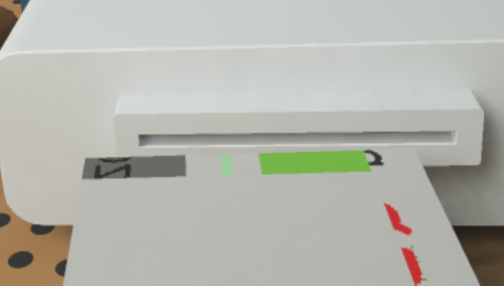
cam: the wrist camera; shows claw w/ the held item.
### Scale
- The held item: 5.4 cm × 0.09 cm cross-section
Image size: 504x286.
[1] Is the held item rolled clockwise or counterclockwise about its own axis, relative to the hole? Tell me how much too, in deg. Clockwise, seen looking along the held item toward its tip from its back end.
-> Clockwise, 1°
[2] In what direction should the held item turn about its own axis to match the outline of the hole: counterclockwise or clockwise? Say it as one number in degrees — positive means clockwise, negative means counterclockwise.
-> -1
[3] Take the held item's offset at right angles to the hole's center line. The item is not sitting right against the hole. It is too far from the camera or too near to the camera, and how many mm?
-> Too near to the camera, by 4.4 mm.
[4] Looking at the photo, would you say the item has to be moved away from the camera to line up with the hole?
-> Yes
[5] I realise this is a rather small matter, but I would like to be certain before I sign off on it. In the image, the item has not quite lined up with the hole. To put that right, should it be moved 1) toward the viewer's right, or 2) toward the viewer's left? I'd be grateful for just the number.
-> 1
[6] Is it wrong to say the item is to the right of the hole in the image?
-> Yes
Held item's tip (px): (248, 155)
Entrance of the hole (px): (294, 139)
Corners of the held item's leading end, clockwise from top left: (93, 157), (405, 148), (404, 152), (94, 161)
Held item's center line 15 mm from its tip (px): (256, 211)
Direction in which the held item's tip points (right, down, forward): [0.03, -0.35, 0.94]
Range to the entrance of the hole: 15.6 cm
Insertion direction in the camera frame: [0.10, -0.35, 0.93]
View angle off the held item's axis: 33°
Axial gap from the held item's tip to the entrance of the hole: 11.2 mm
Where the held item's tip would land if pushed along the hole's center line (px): (247, 119)
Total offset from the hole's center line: 9.1 mm
